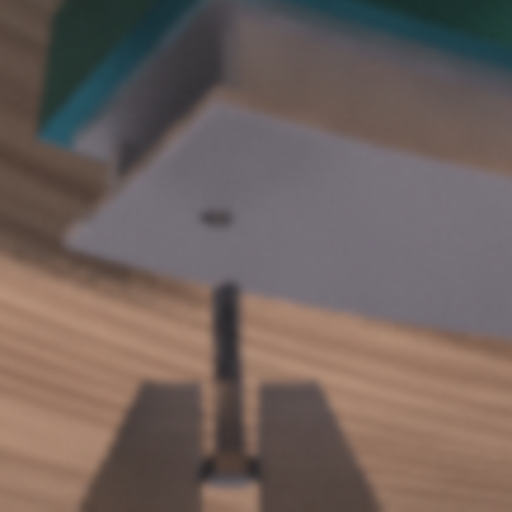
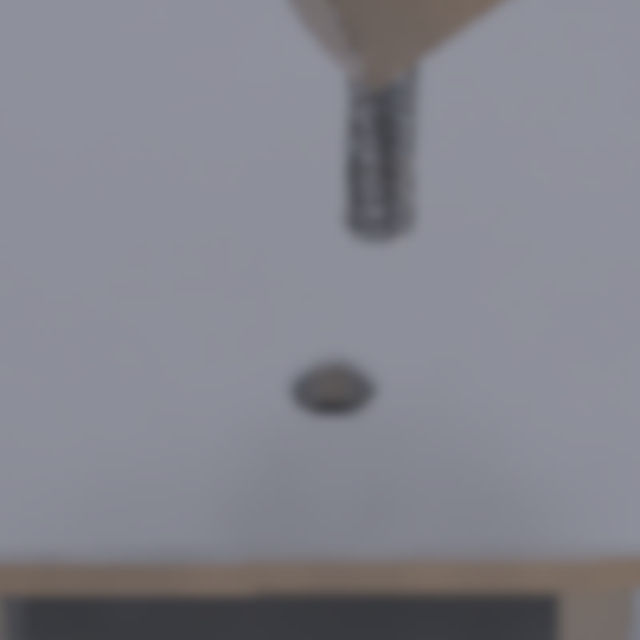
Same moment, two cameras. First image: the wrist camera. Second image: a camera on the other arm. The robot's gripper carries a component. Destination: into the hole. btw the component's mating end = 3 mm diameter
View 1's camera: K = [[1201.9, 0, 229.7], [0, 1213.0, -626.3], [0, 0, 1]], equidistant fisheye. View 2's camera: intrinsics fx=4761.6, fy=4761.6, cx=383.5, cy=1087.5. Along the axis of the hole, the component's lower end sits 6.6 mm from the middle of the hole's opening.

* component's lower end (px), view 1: (226, 286)
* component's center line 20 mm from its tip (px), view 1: (230, 468)
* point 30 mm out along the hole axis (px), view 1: (216, 490)
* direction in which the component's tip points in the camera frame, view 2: [-0.02, 0.70, 0.71]
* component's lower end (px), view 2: (379, 224)
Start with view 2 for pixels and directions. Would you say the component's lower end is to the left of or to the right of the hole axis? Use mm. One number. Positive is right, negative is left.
2
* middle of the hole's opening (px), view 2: (332, 385)
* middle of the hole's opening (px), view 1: (216, 220)
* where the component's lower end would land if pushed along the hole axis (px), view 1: (226, 232)
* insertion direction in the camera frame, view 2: [0.01, 0.67, 0.74]
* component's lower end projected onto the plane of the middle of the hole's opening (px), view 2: (380, 352)
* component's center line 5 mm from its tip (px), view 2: (381, 121)
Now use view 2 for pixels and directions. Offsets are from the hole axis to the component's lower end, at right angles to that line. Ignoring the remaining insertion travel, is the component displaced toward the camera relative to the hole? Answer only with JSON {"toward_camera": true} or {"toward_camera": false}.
{"toward_camera": false}
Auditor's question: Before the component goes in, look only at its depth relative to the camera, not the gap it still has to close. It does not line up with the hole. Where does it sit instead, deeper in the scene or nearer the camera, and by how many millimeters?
Deeper in the scene, 2 mm
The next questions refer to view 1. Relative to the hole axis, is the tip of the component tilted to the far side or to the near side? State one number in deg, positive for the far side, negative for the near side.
-3
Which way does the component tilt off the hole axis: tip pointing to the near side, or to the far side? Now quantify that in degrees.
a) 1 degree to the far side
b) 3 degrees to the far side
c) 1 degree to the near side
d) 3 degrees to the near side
d
